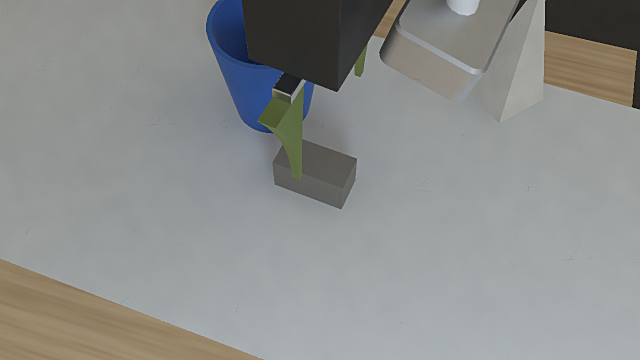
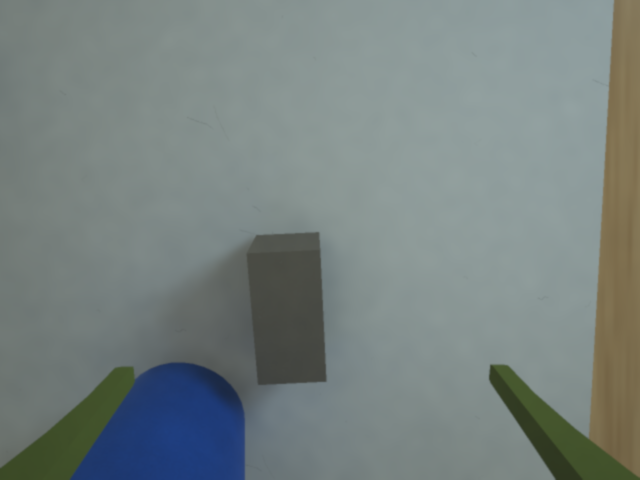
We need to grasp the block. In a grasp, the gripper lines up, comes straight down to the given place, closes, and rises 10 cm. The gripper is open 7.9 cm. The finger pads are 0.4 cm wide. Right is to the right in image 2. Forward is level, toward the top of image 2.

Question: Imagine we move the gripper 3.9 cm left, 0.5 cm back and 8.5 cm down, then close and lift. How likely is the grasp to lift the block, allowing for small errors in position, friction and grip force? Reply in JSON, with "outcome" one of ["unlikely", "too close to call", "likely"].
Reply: {"outcome": "unlikely"}

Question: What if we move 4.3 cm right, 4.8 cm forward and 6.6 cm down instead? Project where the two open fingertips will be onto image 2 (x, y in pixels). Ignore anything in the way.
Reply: [324, 142] and [556, 143]

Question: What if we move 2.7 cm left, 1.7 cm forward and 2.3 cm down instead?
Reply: [55, 270] and [358, 270]

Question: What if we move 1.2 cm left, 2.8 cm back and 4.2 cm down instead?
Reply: [152, 386] and [396, 384]
